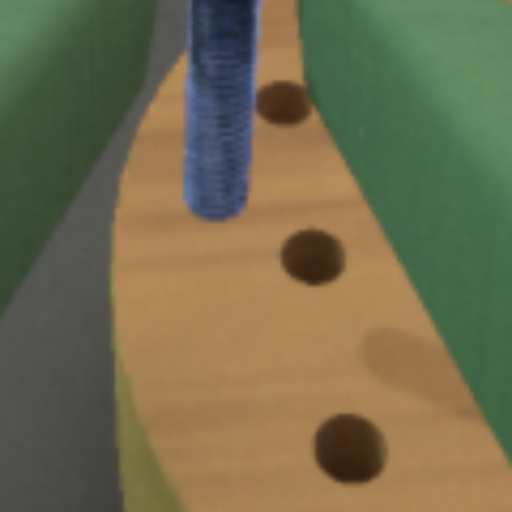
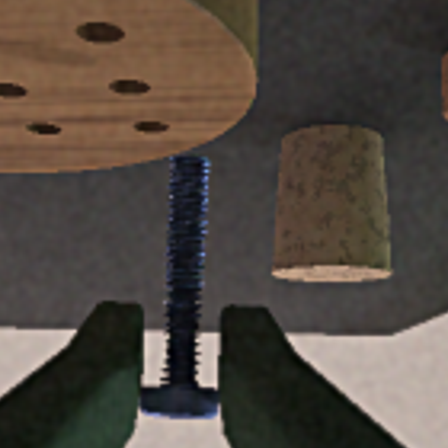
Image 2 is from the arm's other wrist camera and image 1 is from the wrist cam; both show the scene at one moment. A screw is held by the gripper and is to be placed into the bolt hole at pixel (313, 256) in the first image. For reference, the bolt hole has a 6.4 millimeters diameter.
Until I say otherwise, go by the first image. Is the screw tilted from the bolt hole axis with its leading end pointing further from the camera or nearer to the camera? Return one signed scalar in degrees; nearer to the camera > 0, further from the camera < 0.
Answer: 3
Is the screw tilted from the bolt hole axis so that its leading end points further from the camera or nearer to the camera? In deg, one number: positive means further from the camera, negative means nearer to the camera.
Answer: -3
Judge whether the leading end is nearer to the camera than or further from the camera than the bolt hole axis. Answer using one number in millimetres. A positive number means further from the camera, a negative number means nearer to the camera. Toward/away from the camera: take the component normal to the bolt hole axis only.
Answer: -3.1
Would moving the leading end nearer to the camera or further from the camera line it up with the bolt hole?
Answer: further
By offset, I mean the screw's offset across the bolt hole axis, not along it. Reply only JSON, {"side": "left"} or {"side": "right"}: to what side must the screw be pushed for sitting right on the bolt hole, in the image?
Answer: {"side": "right"}
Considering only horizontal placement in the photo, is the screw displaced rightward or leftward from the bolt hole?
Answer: It's displaced leftward.
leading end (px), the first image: (216, 197)
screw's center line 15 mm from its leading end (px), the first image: (221, 76)
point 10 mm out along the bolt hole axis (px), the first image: (319, 189)
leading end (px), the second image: (189, 158)
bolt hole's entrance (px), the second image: (129, 87)
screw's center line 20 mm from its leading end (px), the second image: (184, 293)
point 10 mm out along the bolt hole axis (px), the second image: (127, 151)
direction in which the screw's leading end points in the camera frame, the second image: [0.04, -0.99, 0.09]
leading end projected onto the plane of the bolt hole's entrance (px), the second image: (191, 82)
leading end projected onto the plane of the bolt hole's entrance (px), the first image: (214, 277)
